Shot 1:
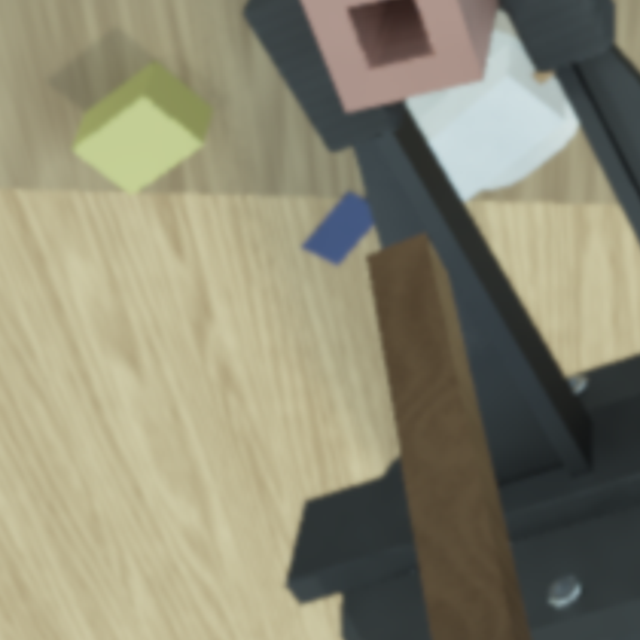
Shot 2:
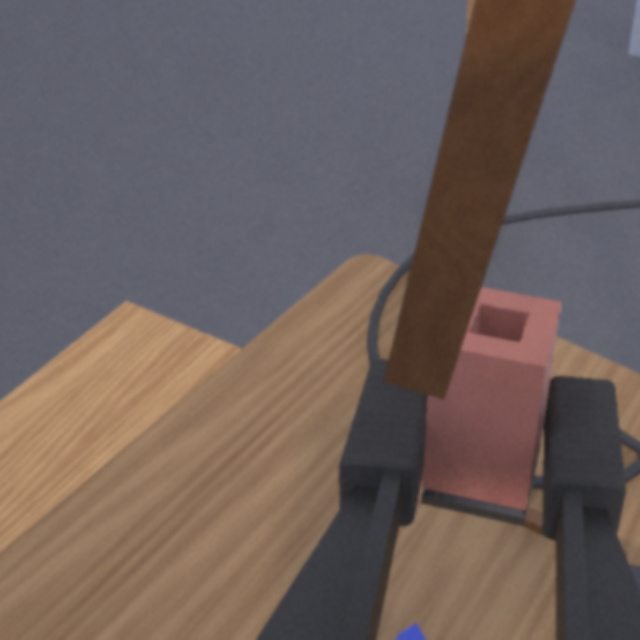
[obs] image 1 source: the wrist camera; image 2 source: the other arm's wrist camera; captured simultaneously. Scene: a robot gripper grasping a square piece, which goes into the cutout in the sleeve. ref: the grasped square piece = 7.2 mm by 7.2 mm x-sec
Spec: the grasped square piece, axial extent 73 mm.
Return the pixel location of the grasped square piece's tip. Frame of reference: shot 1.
(407, 264)

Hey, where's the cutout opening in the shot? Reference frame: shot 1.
(390, 32)

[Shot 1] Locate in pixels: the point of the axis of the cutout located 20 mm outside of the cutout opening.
(362, 119)

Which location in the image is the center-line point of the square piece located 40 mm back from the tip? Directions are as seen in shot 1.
(465, 552)

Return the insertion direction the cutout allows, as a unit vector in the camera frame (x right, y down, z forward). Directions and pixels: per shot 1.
[0.02, -0.56, 0.83]

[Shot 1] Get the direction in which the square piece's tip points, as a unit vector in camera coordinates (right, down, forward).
[-0.23, -0.68, 0.70]

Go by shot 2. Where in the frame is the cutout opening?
(499, 321)

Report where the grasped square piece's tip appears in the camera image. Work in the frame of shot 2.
(422, 365)

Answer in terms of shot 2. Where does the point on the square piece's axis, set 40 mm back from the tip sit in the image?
(502, 85)

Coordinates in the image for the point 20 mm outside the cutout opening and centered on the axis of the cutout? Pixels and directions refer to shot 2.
(512, 200)

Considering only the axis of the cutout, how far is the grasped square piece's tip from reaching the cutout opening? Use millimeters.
9.1 mm

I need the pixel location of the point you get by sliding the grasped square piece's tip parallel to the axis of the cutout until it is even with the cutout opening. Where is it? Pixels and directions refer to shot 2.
(418, 426)

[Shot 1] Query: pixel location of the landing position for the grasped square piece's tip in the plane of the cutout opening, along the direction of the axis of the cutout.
(417, 221)

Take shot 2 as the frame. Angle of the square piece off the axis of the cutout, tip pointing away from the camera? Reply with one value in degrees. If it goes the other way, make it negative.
15

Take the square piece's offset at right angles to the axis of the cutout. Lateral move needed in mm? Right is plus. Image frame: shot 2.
9.5 mm

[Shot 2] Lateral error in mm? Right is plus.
-9.5 mm

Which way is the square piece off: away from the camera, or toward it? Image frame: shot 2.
toward

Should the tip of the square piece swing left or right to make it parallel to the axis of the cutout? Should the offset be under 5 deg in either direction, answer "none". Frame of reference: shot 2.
right

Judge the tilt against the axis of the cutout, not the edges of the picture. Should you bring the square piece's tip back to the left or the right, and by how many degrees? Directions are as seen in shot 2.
The right, 9°
